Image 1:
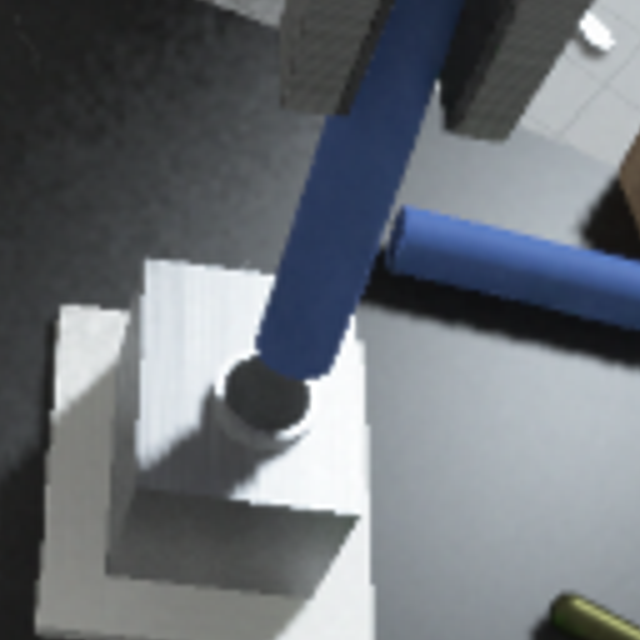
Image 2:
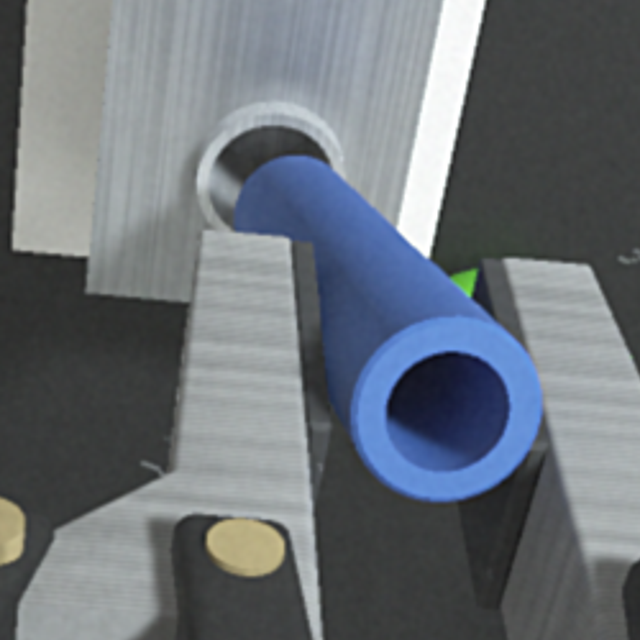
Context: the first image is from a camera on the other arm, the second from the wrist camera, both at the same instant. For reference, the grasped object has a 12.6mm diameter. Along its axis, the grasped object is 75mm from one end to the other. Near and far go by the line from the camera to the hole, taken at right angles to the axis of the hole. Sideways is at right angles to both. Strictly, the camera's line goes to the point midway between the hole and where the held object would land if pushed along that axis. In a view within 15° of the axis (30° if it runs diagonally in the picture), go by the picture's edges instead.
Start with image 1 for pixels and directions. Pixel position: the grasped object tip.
(294,352)

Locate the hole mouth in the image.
(267,393)

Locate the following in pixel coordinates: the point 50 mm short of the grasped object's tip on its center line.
(392,64)

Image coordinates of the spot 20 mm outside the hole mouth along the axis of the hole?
(299,318)

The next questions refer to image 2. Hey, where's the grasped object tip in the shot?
(293,216)

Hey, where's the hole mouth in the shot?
(271,184)

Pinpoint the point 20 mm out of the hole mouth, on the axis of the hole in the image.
(279,268)

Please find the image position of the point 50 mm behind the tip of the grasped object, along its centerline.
(379,325)

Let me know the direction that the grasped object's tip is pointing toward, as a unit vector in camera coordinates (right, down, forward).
[-0.03, -0.34, 0.94]

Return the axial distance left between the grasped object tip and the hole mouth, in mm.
10 mm

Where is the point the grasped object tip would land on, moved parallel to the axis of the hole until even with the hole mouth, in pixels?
(288,176)

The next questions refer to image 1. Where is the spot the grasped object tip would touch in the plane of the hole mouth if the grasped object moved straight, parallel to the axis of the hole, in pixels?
(279,388)

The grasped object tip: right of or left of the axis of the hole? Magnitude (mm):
right, 1 mm

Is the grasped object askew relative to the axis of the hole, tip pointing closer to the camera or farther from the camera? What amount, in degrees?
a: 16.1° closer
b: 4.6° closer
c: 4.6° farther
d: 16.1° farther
a

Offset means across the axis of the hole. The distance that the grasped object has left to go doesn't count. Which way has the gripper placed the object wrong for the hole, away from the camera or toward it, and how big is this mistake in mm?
Away from the camera, 2 mm.

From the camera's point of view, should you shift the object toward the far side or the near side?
The near side

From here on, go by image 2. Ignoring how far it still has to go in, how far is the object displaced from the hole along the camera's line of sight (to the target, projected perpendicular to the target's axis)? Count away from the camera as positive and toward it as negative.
-1 mm

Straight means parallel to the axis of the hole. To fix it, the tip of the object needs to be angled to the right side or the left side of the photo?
It needs to be angled to the right side.

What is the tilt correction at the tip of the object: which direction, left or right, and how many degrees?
Right, 6.3°

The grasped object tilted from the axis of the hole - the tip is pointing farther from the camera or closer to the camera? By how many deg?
farther, 15.2°

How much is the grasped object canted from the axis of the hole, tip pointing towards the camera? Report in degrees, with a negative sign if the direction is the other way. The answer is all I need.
-15.2
